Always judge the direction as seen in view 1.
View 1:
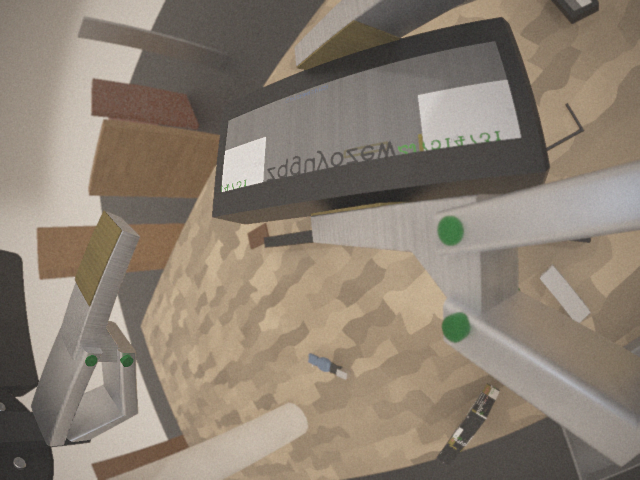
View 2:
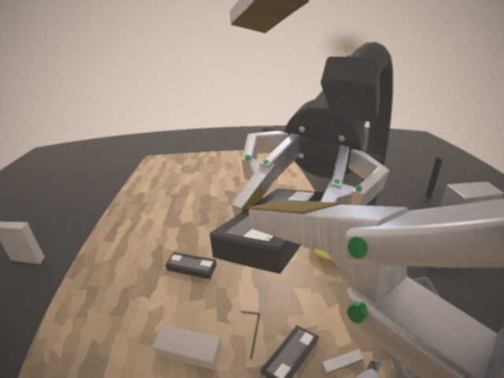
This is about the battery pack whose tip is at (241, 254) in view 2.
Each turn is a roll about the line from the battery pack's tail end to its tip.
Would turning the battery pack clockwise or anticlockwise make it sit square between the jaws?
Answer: anticlockwise
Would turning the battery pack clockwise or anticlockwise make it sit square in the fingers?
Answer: anticlockwise
